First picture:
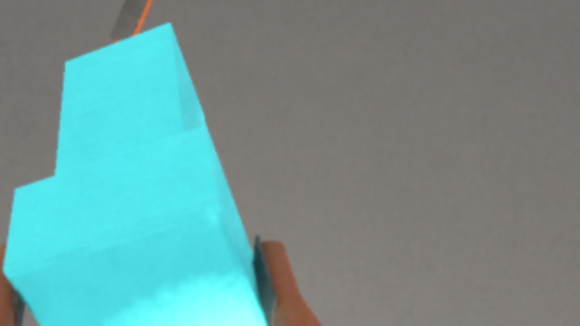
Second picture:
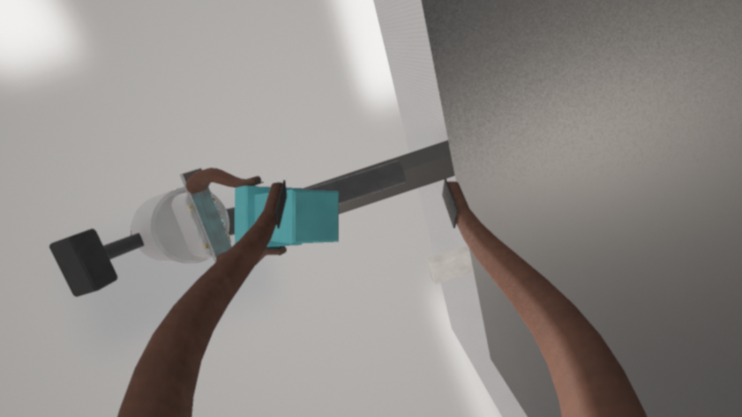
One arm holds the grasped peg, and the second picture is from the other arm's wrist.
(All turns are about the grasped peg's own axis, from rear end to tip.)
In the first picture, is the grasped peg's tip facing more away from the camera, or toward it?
Away
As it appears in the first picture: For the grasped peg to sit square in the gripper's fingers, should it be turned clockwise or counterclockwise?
Clockwise
